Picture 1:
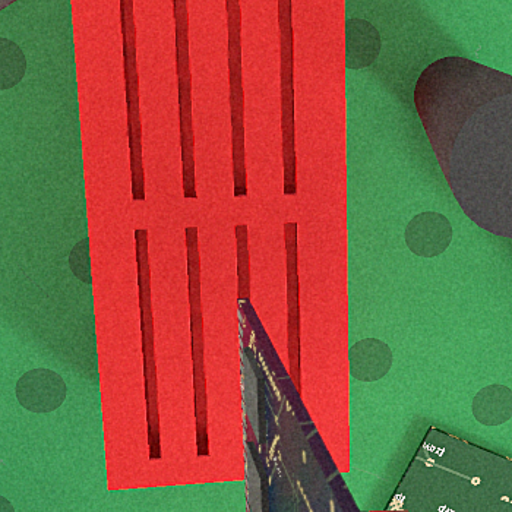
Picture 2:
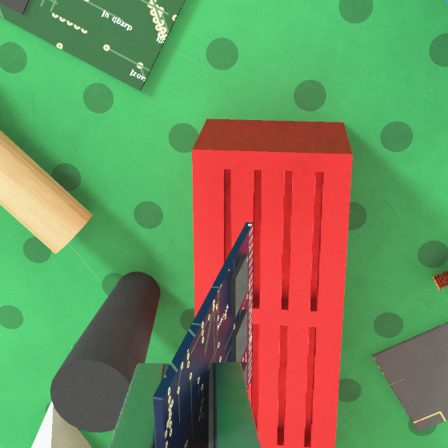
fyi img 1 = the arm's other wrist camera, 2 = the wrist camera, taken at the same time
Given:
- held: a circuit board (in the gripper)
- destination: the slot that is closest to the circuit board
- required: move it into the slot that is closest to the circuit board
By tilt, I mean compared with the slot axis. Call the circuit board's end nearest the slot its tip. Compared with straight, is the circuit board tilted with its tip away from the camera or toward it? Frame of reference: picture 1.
It's tilted with its tip away from the camera.
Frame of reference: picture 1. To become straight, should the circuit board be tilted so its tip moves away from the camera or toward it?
It should be tilted so its tip moves toward the camera.
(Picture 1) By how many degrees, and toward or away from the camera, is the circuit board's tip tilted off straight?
2.1 degrees, away from the camera.
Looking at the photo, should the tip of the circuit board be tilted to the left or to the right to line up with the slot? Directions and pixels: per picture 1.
To the right.
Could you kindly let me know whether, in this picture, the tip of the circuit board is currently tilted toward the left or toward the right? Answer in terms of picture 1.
The tip is tilted toward the left.
